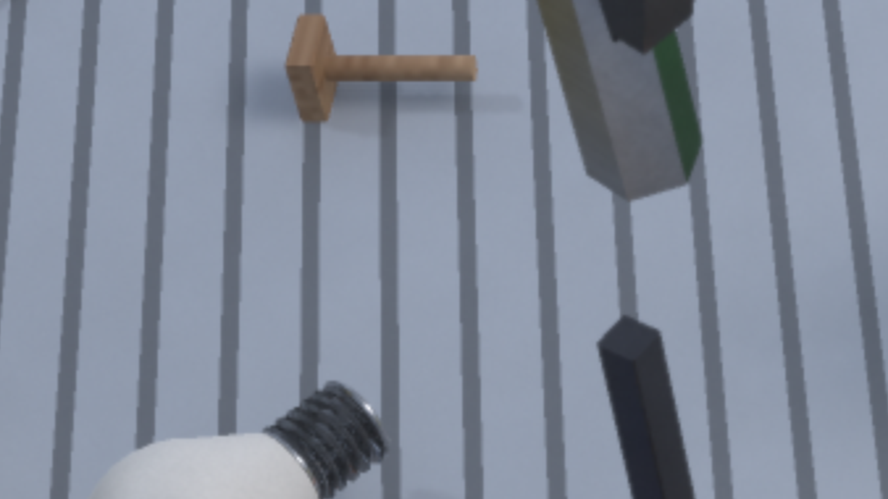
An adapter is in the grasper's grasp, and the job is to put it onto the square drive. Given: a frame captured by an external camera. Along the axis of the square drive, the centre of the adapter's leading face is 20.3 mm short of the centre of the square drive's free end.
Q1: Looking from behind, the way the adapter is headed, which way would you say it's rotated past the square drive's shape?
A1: Clockwise.

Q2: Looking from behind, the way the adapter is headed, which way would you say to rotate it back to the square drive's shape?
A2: Counterclockwise.

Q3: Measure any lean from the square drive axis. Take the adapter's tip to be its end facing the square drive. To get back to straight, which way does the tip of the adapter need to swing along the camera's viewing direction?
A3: Toward the camera

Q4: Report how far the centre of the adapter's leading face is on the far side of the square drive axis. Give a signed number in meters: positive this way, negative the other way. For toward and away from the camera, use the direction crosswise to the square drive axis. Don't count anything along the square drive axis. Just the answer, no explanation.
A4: +0.0114

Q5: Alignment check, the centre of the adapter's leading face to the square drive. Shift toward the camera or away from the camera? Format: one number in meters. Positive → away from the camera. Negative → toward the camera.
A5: -0.0114

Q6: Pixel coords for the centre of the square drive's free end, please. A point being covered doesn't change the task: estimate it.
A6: (628, 337)

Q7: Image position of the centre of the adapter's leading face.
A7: (645, 159)

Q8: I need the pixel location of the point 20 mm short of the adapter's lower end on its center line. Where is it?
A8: (616, 49)

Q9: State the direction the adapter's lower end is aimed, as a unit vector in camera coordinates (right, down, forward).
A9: [0.05, 0.59, 0.81]

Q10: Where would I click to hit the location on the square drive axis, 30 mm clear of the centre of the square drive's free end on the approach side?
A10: (592, 173)

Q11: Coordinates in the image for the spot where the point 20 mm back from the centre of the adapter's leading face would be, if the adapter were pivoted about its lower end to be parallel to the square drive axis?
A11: (621, 44)

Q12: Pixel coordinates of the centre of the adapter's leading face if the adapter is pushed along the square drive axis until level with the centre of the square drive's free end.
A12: (667, 269)

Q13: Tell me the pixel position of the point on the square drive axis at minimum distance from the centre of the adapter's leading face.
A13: (604, 228)
